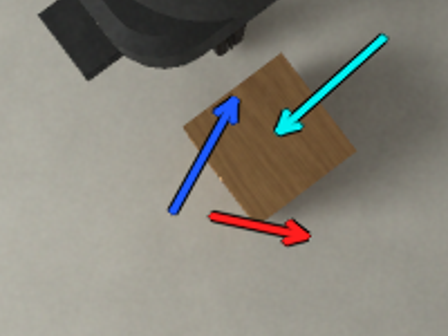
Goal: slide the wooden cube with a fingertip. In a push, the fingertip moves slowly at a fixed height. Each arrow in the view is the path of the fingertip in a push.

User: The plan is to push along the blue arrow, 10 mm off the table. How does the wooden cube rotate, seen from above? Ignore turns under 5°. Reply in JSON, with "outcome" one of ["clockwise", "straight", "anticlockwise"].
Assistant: {"outcome": "clockwise"}

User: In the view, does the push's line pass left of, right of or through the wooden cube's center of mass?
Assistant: Left of it

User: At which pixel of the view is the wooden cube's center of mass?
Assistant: (267, 145)

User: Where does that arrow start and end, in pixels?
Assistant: From (173, 210) to (234, 100)
